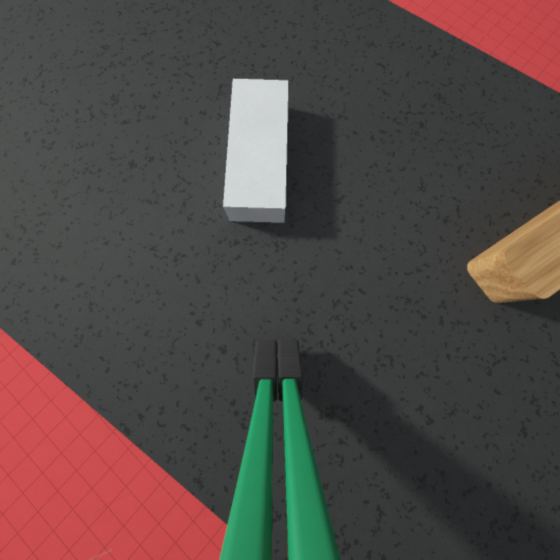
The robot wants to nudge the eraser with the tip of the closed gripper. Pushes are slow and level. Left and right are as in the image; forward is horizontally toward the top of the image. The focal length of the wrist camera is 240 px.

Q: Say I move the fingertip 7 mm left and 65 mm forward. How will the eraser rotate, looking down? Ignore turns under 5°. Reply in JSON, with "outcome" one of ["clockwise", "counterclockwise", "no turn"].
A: {"outcome": "no turn"}
